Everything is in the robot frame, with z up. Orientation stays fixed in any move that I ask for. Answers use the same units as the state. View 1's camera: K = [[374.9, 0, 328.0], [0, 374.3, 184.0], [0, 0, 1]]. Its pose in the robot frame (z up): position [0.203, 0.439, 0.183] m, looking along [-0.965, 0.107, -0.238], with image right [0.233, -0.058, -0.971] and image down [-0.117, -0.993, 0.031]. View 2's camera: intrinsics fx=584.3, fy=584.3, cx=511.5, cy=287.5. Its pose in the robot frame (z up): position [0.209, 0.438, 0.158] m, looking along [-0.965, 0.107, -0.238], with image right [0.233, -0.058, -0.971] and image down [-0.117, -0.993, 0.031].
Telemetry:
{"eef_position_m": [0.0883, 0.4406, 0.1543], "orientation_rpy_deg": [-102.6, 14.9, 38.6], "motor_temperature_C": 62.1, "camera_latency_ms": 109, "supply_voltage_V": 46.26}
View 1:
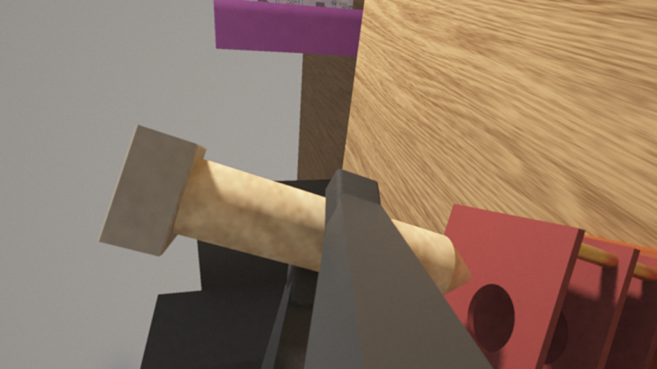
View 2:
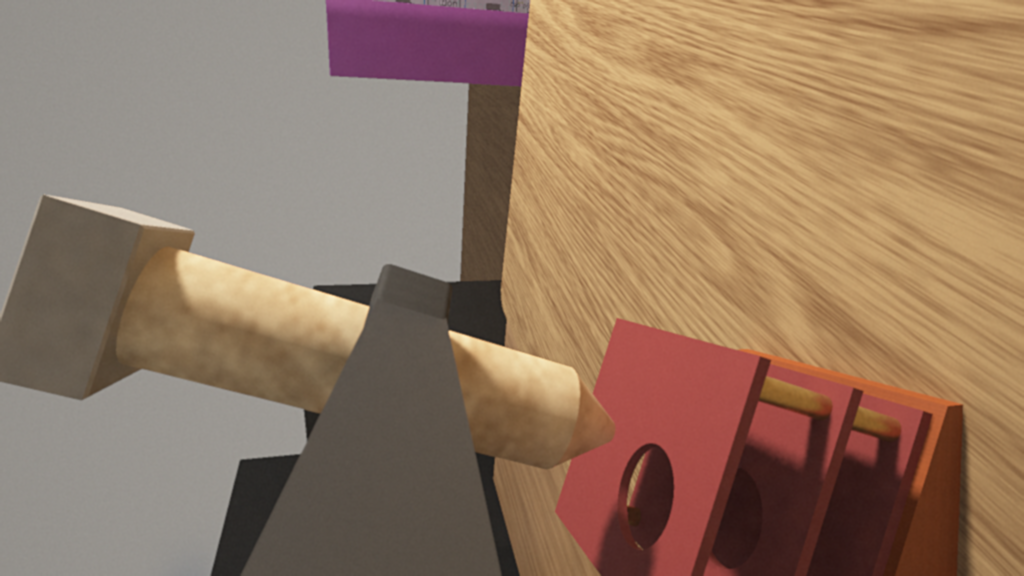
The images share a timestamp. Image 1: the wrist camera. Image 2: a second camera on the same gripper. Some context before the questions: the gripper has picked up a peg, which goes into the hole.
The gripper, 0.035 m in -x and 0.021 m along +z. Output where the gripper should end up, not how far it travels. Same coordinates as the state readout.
[0.0533, 0.4406, 0.1753]

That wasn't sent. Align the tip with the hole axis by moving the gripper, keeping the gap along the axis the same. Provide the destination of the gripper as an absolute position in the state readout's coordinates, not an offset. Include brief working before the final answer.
Now at [0.0883, 0.4406, 0.1543]
Move by [0.0019, -0.0102, 0.0034]
x: 0.0883 + 0.0019 = 0.0902
y: 0.4406 - 0.0102 = 0.4304
z: 0.1543 + 0.0034 = 0.1577
Answer: [0.0902, 0.4304, 0.1577]
